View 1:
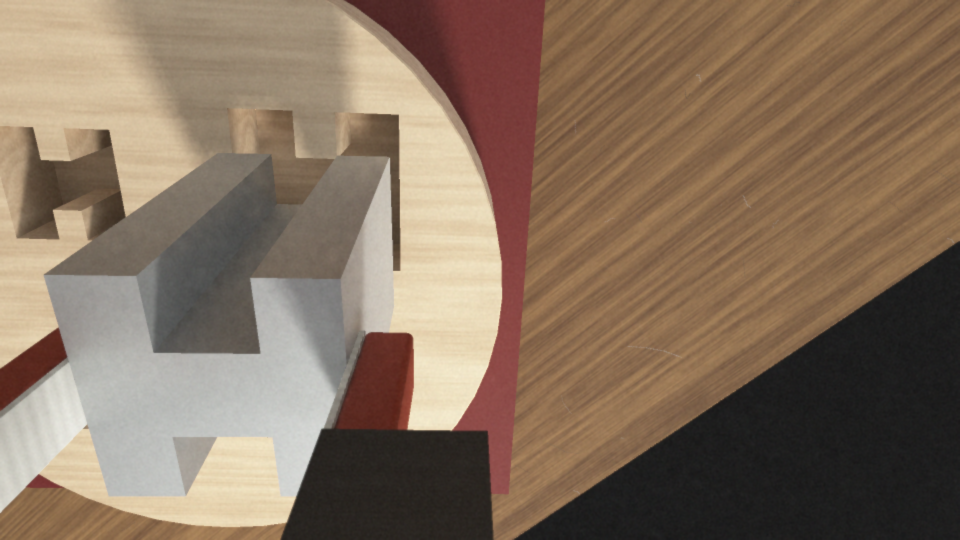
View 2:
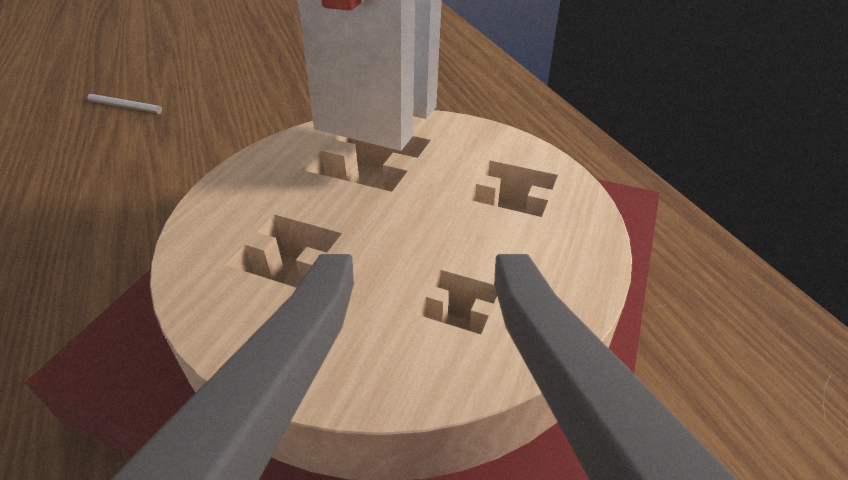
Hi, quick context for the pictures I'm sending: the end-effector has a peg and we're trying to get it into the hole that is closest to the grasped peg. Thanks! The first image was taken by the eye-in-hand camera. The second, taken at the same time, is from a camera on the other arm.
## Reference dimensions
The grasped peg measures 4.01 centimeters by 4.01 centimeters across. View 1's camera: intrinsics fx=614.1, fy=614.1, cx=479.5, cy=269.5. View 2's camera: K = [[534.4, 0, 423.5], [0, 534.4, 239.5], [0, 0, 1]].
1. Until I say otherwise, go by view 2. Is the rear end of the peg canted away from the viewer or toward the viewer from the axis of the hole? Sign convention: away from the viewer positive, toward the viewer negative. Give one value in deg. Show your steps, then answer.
Tip at [377, 117]
30 mm back along its center line: [375, 50]
If it were straight, that would be at [372, 50]
The difference has a component of 0.4 px toward the viewer
At about 1.01 px/mm, that's 0.4 / 1.01 = 0.4 mm
Its rear end leans asin(0.4 / 30) = 1° that way, so its tip points away from the viewer
Answer: -1

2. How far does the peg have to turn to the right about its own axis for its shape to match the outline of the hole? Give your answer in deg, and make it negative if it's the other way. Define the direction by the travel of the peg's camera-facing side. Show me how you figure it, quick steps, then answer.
Across its tip, its midline runs from [336, 108] to [419, 127]
Matched to the hole, that would run from [337, 107] to [419, 127]
So it's rolled about 1° to the right
Answer: -1

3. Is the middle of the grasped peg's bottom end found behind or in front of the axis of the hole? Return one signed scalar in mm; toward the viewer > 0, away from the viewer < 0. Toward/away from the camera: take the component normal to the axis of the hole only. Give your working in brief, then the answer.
View 2: tip at [377, 117], hole at [368, 154]
View 1: tip at [311, 233], hole at [318, 194]
Let g be the gap along the axis, d the offset away from view 2's camera, and s the offset to the right in view 2
s ≈ 5.3 mm
In view 2 it looks 15.5 mm out along the axis: 0.84 g + 0.54 d - 0.01 s = 15.5
In view 1 it looks 8.9 mm out along the axis: 0.35 g - 0.87 d + 0.35 s = 8.9
Solving: g = 18.8 mm, d = -0.5 mm
Answer: 0.5

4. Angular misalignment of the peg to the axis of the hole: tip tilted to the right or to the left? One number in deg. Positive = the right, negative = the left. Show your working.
Tip at [377, 117]
30 mm back along its center line: [375, 50]
If it were straight, that would be at [372, 50]
The difference has a component of 2.9 px to the right
At about 2.5 px/mm, that's 2.9 / 2.5 = 1.2 mm
Its rear end leans asin(1.2 / 30) = 2° that way, so its tip points to the left
Answer: -2

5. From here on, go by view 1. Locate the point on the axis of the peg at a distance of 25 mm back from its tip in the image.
[285, 277]

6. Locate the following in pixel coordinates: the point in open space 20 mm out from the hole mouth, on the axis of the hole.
[300, 216]

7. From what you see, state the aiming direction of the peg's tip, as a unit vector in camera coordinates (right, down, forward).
[-0.03, -0.42, 0.91]

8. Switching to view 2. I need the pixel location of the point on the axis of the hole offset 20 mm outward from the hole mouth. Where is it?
[365, 115]

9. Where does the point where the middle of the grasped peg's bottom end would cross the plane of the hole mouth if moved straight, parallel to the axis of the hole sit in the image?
[380, 154]

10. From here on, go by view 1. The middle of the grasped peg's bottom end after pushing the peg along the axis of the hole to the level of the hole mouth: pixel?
[326, 211]

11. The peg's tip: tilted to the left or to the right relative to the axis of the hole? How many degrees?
0°
